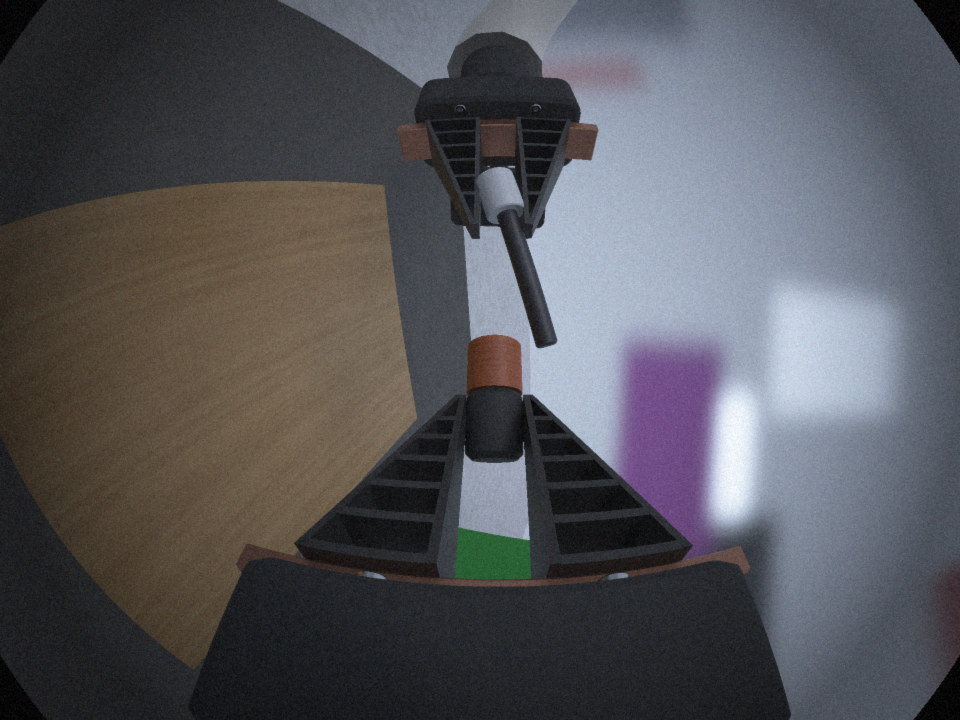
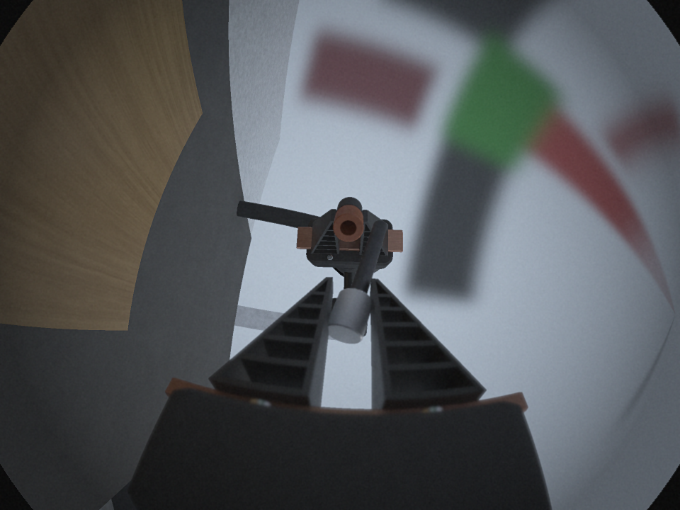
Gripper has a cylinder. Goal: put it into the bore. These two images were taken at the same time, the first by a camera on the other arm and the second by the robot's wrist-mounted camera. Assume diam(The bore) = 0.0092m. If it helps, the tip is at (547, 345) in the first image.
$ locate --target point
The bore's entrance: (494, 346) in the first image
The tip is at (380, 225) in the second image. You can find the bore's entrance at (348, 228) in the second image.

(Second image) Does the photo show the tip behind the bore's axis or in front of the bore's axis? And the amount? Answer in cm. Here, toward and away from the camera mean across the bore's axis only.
in front, 0.09 cm

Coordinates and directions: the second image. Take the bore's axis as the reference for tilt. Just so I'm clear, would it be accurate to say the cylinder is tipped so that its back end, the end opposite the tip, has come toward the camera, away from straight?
No

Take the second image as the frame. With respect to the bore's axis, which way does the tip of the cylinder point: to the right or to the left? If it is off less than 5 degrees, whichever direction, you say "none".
right

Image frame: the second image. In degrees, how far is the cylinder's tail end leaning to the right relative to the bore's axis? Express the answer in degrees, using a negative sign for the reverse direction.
-17
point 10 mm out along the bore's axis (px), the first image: (494, 318)
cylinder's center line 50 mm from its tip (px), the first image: (506, 215)
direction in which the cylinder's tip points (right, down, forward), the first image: [0.25, 0.96, -0.10]
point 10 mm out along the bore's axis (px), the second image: (347, 235)
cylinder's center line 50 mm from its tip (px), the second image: (356, 298)
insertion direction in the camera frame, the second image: [0.06, -0.48, 0.88]
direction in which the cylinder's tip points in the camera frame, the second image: [0.31, -0.68, 0.66]
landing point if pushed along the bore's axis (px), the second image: (380, 224)
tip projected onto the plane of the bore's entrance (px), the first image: (547, 349)
